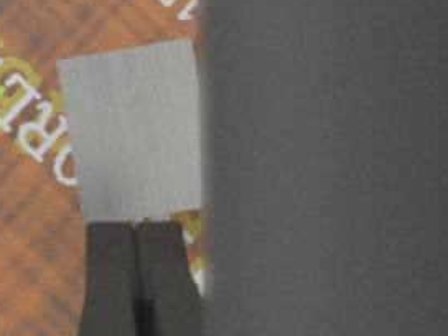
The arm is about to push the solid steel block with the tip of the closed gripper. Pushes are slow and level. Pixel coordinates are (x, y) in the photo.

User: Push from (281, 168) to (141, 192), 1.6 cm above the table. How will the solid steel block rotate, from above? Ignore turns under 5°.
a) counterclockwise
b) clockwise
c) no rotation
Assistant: b
